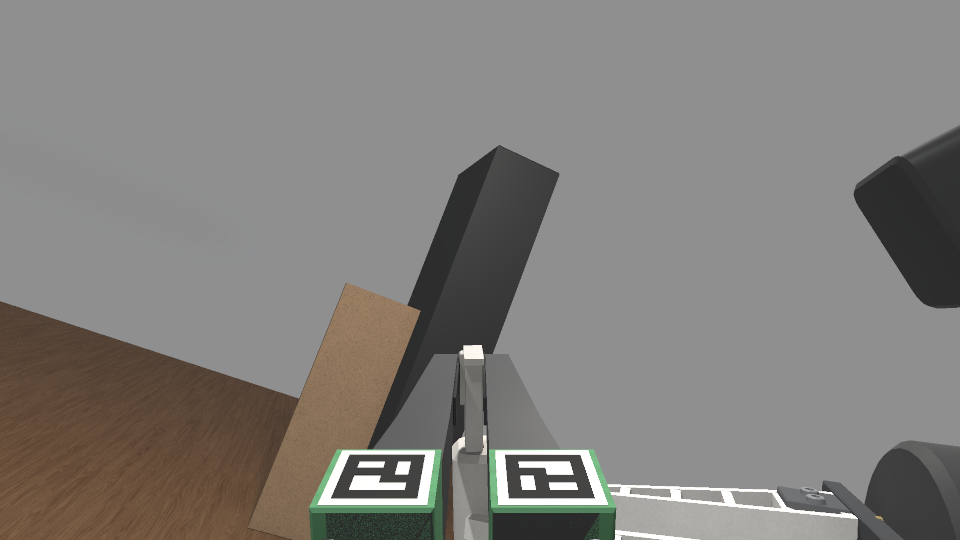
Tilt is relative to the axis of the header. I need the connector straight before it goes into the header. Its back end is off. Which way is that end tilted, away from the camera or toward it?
Toward the camera.
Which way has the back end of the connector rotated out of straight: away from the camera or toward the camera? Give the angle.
Toward the camera, 14°
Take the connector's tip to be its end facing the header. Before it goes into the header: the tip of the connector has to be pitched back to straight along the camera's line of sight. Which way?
Toward the lens
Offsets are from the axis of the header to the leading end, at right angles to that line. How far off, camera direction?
6 mm too close to the camera.
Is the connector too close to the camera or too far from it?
Too close
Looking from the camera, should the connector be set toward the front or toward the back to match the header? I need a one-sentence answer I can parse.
It should be set toward the back.
